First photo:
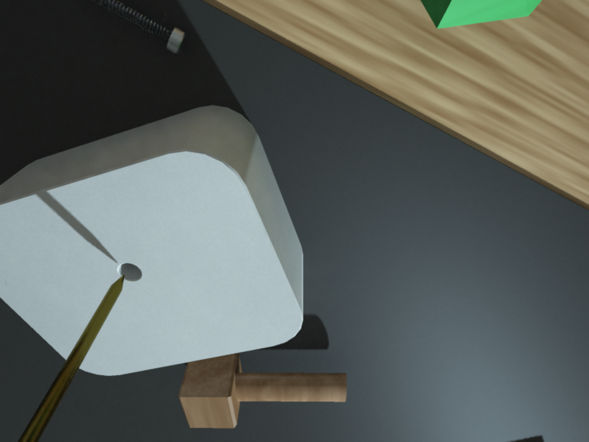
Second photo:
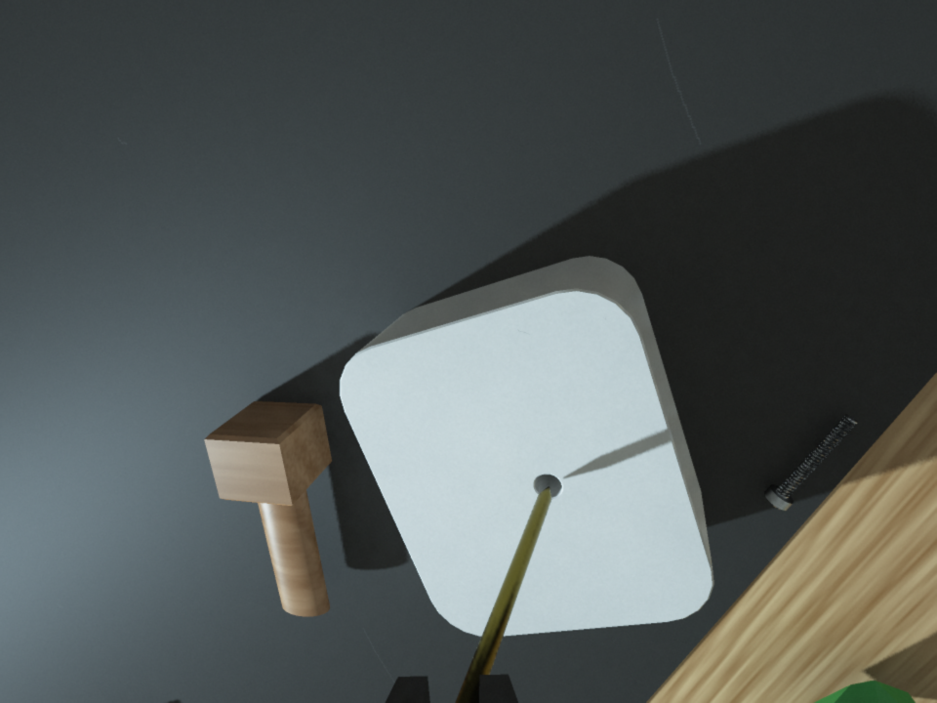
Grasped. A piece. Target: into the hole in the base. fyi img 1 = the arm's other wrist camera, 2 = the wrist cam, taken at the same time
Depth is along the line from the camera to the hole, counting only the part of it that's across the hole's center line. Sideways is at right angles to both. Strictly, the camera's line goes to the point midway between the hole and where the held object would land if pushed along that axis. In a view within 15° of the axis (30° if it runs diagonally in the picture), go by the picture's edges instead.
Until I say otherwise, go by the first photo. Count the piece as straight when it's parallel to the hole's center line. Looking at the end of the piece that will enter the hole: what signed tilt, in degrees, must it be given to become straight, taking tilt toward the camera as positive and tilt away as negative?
-4°

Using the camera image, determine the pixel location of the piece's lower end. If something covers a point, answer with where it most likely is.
(123, 275)

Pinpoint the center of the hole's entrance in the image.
(129, 272)

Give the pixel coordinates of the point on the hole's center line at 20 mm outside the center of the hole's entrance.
(92, 339)

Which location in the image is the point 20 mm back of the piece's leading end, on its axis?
(82, 347)

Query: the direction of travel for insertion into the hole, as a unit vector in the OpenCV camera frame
[0.02, -0.57, 0.82]

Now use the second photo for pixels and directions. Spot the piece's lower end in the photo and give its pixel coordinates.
(548, 487)

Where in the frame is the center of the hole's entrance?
(548, 486)

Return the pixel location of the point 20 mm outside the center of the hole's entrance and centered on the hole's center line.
(531, 551)

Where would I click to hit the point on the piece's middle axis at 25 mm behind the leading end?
(518, 567)

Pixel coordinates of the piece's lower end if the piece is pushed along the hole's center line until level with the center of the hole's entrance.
(549, 483)

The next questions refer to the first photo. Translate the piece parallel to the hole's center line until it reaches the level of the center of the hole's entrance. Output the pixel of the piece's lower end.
(126, 271)

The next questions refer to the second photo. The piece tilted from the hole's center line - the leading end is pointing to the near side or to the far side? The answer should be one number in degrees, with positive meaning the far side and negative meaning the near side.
2

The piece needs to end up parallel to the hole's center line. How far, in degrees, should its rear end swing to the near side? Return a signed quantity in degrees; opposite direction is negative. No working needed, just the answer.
-2
